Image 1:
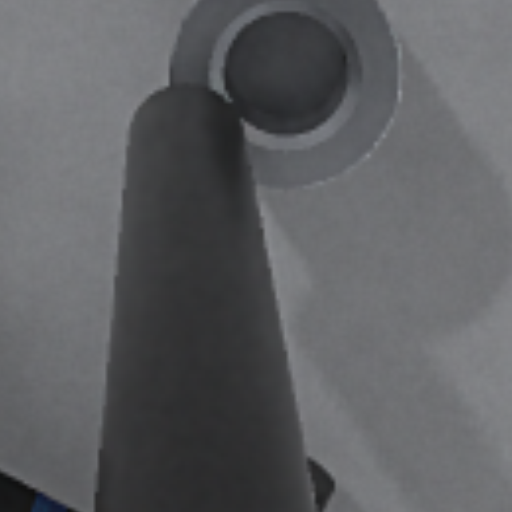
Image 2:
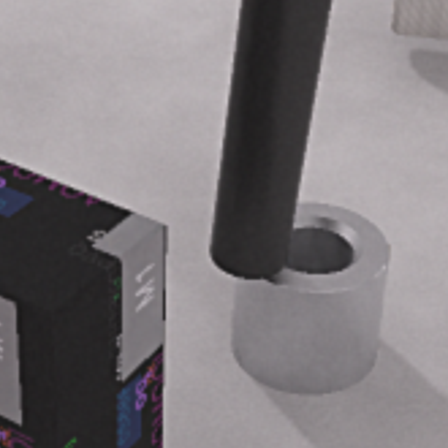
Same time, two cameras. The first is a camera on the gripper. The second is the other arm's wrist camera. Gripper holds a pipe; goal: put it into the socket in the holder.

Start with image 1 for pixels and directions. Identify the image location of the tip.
(186, 140)
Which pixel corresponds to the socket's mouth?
(285, 75)
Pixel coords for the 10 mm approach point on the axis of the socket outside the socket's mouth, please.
(286, 86)
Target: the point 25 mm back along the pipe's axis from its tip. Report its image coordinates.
(189, 194)
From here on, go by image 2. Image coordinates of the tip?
(248, 252)
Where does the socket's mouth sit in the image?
(313, 244)
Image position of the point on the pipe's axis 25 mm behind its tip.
(263, 154)
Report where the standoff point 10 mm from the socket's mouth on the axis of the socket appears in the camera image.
(317, 204)
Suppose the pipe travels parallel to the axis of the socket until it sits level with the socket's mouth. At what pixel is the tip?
(247, 265)
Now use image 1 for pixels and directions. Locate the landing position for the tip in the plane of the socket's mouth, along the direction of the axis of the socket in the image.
(187, 136)
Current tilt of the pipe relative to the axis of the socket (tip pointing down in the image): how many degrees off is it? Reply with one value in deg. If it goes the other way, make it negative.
-5
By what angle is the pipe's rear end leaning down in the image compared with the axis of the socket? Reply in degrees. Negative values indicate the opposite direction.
+5
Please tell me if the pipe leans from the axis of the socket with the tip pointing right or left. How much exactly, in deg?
4° left
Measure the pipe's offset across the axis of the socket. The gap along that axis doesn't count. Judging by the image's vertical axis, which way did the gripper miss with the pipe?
Down
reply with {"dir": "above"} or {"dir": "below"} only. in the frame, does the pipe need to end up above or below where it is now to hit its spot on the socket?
{"dir": "above"}
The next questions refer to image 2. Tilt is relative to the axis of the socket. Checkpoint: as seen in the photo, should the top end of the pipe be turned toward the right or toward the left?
left
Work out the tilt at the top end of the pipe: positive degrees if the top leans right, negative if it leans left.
+4°
